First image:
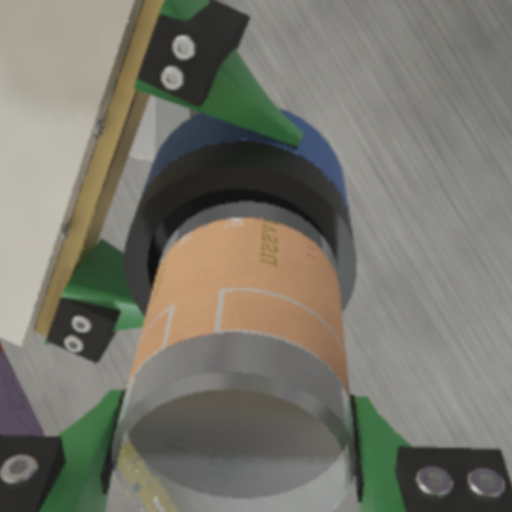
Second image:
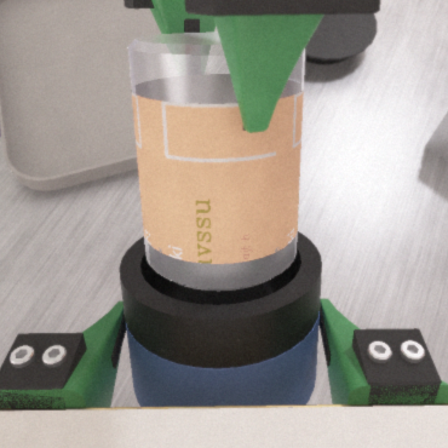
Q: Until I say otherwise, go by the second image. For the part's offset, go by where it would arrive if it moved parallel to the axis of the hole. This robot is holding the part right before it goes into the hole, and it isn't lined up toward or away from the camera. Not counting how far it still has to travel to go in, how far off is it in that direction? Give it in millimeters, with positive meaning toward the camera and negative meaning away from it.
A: -2.5 mm

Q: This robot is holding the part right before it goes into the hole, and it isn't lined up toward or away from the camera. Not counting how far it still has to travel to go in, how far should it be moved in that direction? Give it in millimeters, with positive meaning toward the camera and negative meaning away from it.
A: +2.5 mm
